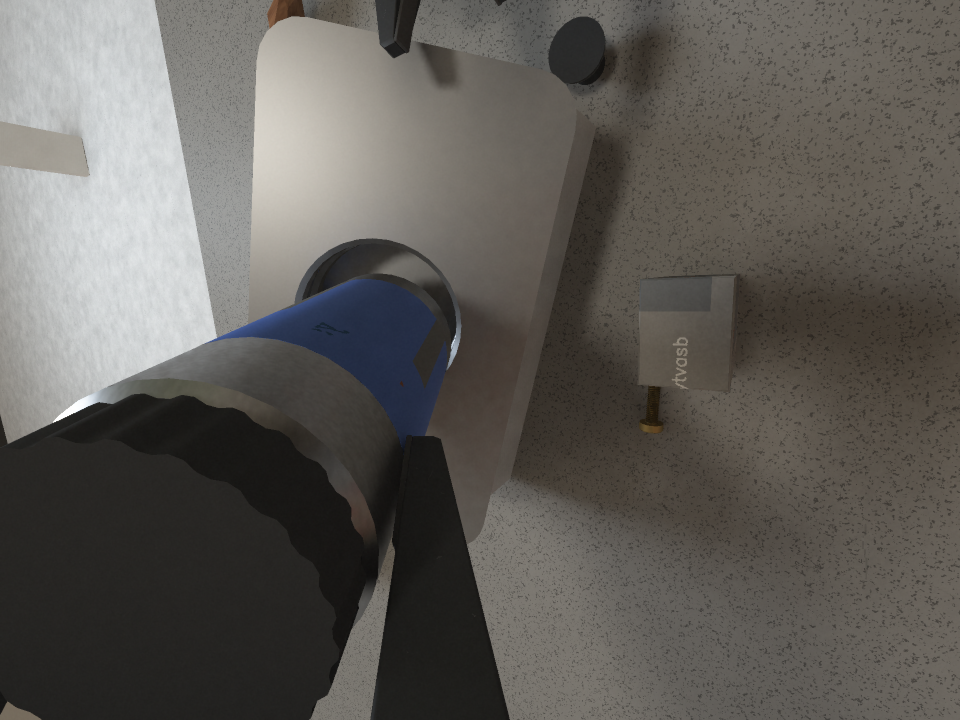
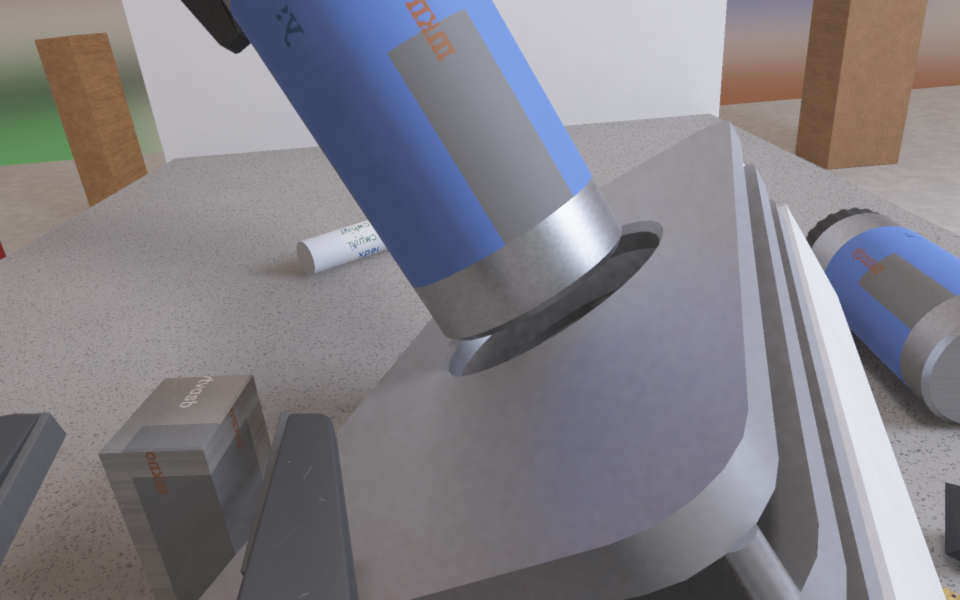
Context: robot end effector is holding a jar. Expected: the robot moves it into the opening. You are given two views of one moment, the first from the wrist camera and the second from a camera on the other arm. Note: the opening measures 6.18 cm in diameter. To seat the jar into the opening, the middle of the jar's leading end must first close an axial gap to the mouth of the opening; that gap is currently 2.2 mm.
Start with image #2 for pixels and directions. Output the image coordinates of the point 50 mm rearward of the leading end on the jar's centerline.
(430, 116)
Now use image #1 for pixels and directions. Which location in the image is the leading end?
(384, 341)
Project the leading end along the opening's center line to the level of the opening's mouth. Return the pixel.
(385, 339)
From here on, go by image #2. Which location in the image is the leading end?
(534, 285)
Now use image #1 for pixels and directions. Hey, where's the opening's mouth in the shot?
(377, 324)
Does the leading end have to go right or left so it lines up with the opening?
Left
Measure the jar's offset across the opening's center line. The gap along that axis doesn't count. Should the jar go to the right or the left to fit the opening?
It should go to the left.
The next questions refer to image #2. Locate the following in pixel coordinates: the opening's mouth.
(545, 294)
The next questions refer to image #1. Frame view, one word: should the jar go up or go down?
up
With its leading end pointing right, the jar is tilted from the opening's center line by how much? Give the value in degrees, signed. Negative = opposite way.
2
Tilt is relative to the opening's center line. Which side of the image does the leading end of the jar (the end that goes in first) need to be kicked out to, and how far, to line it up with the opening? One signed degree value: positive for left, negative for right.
2°
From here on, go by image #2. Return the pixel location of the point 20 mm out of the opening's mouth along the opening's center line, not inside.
(501, 229)
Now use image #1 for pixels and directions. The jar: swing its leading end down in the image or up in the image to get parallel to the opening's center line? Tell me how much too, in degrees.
0°
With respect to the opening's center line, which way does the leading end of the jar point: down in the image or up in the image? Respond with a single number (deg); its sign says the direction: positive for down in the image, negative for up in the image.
0
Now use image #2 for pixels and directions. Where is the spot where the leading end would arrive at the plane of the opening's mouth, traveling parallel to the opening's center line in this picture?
(538, 292)
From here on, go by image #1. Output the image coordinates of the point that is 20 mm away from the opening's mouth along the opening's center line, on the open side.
(365, 338)
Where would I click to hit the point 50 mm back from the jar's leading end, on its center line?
(342, 388)
